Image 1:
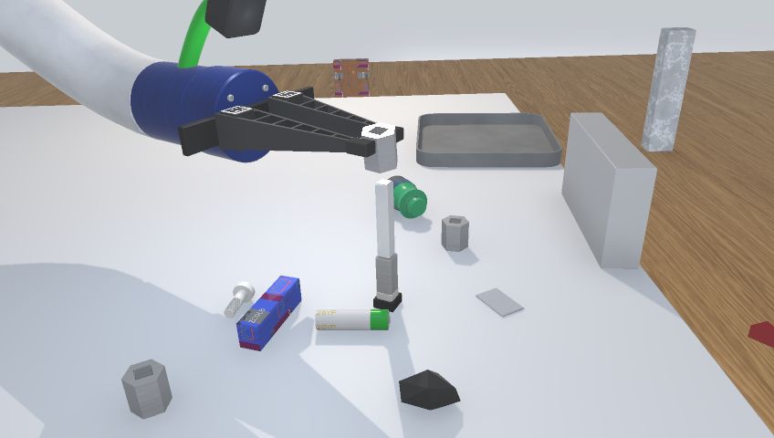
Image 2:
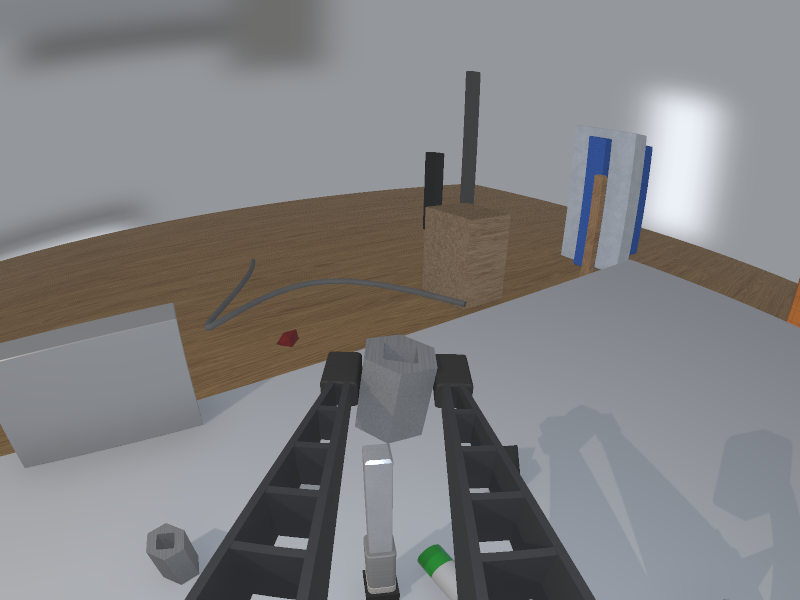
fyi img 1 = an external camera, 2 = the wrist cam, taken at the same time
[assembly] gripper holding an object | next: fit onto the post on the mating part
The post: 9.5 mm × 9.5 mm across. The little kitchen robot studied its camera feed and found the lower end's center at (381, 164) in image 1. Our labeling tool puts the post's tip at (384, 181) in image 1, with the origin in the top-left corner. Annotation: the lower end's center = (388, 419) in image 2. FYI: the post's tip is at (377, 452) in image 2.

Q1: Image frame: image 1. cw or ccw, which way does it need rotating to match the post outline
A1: ccw

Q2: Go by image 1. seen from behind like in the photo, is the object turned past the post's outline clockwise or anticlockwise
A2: clockwise

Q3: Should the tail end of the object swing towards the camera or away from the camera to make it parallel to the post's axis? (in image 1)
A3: Away

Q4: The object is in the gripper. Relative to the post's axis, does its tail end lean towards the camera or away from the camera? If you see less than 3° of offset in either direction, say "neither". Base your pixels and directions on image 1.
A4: Towards

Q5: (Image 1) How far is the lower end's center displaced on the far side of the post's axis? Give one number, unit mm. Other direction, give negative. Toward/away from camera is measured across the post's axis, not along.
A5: -3.6

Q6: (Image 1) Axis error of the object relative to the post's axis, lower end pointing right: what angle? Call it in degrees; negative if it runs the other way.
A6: +3
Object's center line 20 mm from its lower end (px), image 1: (378, 137)
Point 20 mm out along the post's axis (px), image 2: (376, 405)
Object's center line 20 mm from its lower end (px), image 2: (398, 366)
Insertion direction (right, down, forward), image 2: [-0.02, 0.91, 0.42]
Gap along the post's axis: 13.4 mm
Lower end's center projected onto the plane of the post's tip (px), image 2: (388, 450)
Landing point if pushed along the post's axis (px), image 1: (382, 183)

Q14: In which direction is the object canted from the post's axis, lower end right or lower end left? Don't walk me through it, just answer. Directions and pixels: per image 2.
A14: Left

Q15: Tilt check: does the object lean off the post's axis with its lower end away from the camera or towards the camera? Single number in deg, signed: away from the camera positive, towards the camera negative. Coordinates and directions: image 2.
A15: -2
